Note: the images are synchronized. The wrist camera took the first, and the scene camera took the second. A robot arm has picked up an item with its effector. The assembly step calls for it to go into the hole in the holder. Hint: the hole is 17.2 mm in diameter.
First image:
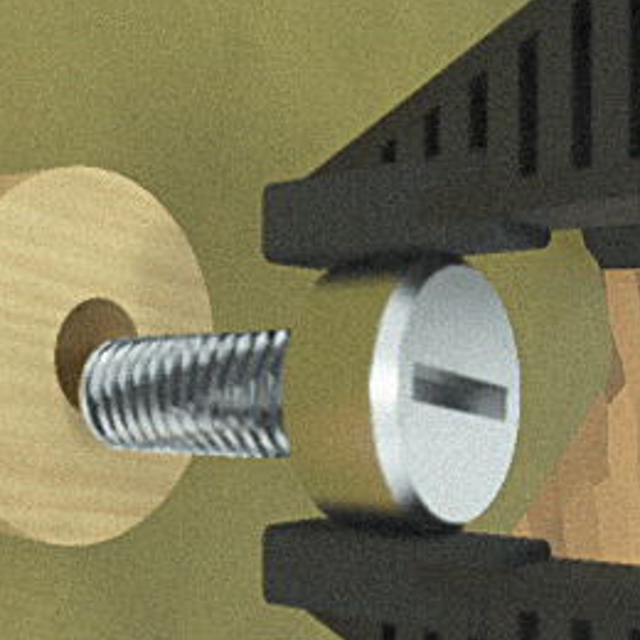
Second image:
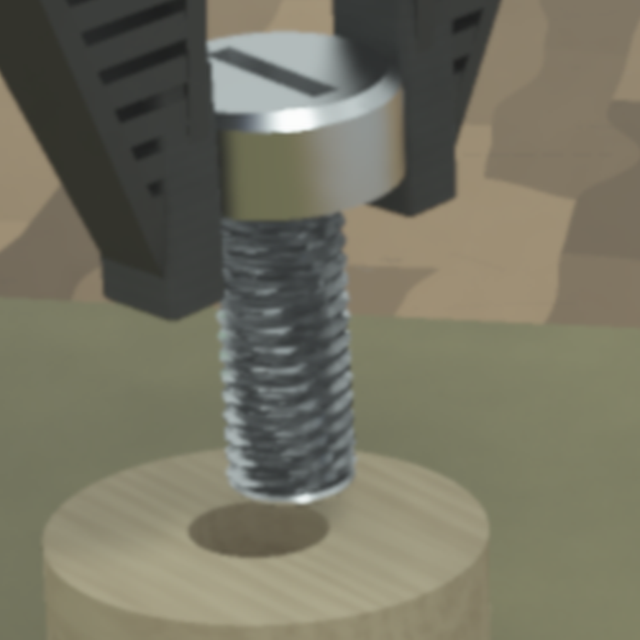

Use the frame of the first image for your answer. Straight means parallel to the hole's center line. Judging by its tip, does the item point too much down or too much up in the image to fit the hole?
down
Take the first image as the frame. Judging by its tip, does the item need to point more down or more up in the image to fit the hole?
up
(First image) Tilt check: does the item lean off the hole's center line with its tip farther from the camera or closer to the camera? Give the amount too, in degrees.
farther, 1 degree
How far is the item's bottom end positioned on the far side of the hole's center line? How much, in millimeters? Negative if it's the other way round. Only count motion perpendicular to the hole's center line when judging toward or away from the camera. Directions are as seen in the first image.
-1
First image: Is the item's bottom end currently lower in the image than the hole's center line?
yes
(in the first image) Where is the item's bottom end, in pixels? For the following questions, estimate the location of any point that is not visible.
(118, 393)
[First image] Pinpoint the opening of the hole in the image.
(99, 357)
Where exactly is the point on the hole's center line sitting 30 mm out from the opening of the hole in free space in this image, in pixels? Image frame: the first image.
(266, 363)
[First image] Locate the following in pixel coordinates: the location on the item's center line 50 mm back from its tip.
(440, 393)
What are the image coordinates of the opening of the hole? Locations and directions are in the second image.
(258, 529)
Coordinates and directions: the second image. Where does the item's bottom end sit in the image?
(292, 480)
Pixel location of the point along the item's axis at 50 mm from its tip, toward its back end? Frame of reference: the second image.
(271, 92)
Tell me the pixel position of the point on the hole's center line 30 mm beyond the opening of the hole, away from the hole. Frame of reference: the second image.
(251, 296)
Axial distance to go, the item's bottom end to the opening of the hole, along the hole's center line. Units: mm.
5 mm
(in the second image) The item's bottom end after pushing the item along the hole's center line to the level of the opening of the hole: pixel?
(293, 518)
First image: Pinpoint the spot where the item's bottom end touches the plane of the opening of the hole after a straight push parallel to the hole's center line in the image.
(93, 392)
